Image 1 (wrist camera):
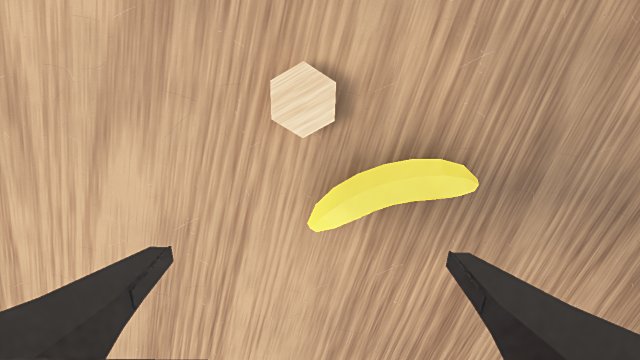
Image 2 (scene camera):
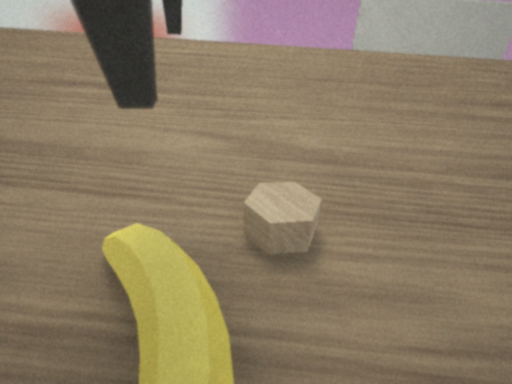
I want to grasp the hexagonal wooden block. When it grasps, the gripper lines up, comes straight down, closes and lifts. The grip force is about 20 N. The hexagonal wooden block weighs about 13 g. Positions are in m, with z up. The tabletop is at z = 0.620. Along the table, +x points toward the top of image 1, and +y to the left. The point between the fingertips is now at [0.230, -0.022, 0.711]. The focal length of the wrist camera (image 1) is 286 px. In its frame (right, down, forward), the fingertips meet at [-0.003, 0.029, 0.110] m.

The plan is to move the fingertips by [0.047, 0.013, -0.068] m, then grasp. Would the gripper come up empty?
Yes.

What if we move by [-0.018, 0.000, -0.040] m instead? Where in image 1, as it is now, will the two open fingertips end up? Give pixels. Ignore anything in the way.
[214, 238] and [409, 242]

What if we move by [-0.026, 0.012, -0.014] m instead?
[171, 284] and [400, 288]
